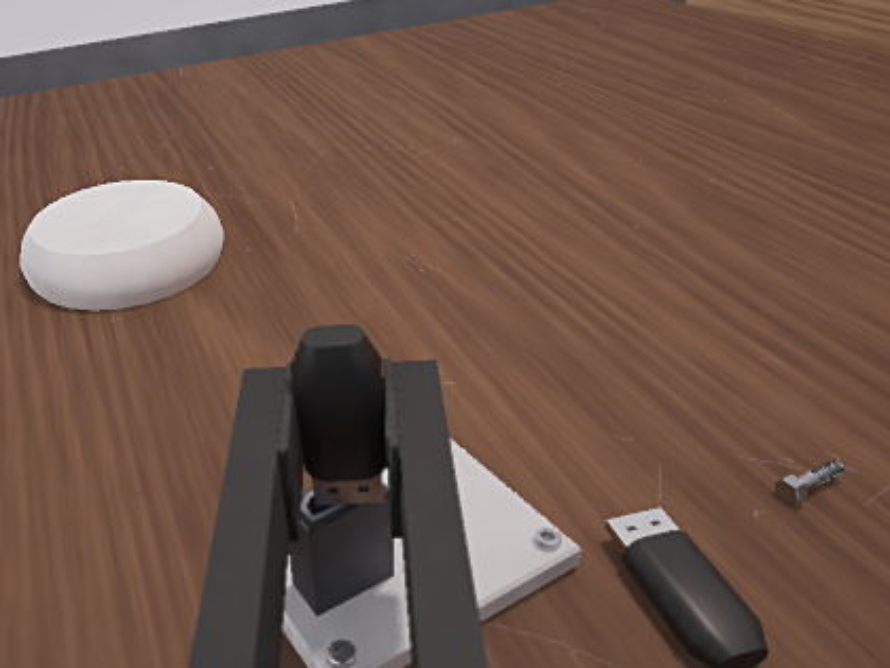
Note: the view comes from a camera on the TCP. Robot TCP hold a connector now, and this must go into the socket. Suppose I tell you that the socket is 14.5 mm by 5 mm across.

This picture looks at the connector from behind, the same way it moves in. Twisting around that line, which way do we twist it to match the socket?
Counterclockwise.
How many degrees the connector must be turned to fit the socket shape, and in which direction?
33° counterclockwise
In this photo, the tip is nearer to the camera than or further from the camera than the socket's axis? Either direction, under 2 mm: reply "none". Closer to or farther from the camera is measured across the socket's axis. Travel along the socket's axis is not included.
none
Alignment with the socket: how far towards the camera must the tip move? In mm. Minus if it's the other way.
-1
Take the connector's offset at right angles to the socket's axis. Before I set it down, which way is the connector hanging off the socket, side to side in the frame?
Right
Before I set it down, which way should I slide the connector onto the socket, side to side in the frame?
Left
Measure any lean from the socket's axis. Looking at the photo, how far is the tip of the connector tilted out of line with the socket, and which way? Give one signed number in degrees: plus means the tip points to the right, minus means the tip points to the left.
2°
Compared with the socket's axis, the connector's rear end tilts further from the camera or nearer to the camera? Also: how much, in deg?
1° nearer
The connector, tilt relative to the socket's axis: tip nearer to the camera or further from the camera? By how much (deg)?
1° further
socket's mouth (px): (337, 494)
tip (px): (349, 496)
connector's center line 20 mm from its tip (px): (341, 423)
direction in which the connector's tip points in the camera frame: [0.12, 0.78, 0.61]
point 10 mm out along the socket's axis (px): (335, 458)
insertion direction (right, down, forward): [0.09, 0.79, 0.60]
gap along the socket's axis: 0 mm
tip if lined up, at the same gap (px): (337, 492)
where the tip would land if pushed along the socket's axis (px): (349, 498)
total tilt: 2°
